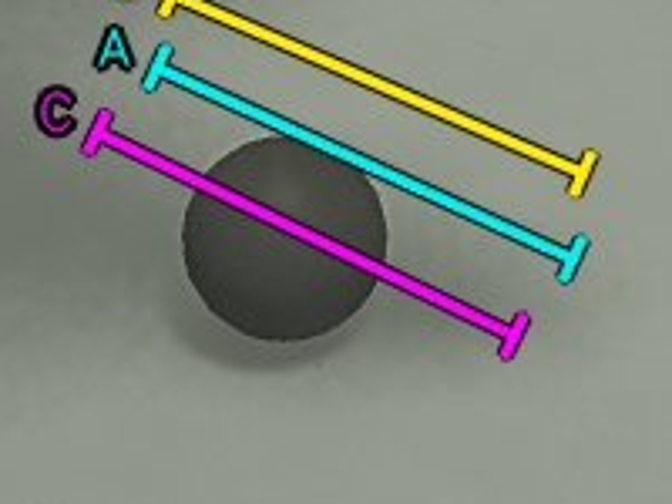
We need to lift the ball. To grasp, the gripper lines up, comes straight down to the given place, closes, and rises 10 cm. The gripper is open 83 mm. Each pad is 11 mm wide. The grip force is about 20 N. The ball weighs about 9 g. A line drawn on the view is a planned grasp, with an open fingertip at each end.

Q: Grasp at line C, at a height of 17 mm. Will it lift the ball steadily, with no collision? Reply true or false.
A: true
